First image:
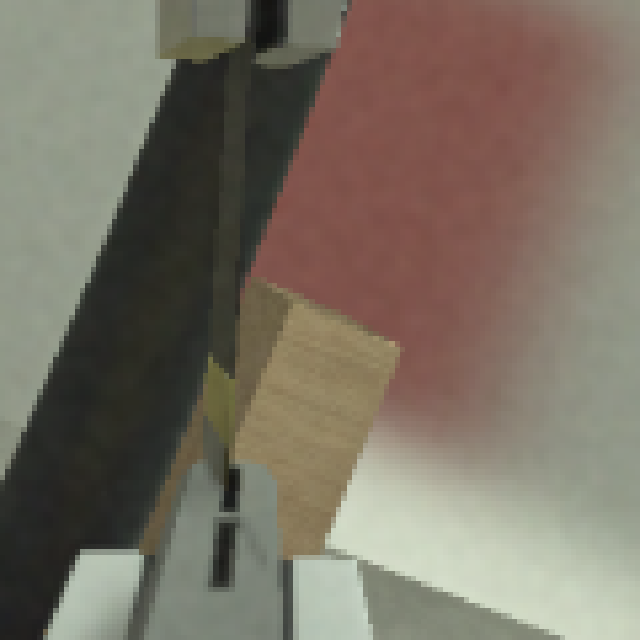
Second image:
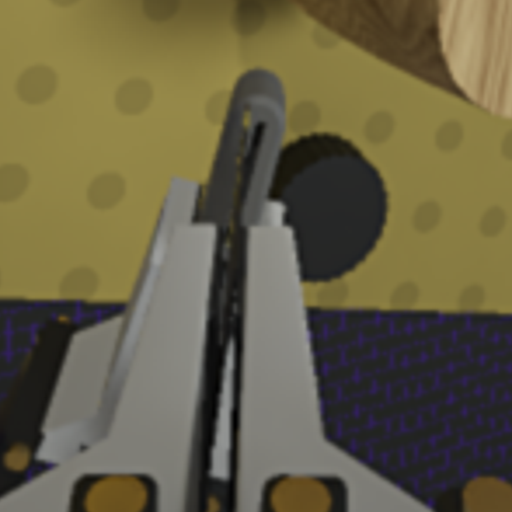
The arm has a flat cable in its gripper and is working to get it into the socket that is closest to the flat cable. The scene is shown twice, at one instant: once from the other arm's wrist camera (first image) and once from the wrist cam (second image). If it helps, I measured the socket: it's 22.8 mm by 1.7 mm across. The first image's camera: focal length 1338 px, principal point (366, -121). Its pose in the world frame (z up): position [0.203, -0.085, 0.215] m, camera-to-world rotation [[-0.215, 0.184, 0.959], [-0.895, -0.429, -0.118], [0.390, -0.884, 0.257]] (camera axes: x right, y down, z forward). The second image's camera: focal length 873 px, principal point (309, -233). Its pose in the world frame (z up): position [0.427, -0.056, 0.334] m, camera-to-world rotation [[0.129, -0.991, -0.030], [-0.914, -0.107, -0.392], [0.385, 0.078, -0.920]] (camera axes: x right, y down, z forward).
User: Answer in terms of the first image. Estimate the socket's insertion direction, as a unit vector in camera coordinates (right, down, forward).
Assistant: [-0.04, 0.97, -0.24]

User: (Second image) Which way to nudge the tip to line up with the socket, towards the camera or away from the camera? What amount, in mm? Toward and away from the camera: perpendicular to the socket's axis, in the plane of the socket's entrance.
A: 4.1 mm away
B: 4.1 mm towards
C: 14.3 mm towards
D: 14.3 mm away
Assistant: A

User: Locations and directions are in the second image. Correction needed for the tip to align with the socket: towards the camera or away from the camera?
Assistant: away

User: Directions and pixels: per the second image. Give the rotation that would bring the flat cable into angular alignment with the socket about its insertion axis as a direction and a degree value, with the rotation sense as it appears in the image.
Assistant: clockwise 8 deg

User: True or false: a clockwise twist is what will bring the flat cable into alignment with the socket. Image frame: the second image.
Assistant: True

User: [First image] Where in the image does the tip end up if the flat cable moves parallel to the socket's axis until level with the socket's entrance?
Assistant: (213, 478)

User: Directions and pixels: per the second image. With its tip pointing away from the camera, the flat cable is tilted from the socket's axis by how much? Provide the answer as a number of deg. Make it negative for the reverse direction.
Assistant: 0

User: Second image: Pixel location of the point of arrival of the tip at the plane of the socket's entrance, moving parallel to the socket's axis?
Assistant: (239, 161)

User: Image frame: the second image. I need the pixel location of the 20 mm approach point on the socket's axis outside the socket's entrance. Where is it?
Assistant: (240, 243)

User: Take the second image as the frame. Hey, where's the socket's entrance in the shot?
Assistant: (243, 184)

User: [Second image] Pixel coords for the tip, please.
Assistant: (239, 163)

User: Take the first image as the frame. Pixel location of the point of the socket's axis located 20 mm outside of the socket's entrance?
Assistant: (243, 278)

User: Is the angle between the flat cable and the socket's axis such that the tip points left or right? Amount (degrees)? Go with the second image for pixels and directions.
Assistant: 0°

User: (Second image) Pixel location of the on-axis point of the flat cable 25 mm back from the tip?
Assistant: (234, 236)

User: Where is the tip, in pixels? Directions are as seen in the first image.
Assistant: (214, 469)

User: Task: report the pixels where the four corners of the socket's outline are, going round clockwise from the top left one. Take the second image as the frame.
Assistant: (256, 121), (265, 124), (231, 246), (222, 244)

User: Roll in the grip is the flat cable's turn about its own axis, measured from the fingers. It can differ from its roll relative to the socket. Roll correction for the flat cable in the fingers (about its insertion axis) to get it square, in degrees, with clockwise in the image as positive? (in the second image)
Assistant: -5°

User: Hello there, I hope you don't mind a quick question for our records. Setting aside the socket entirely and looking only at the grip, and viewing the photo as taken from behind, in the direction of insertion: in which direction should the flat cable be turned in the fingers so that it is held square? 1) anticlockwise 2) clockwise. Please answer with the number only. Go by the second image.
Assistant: 1

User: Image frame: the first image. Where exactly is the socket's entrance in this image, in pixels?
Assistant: (230, 486)

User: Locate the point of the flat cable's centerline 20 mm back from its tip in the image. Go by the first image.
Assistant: (227, 267)
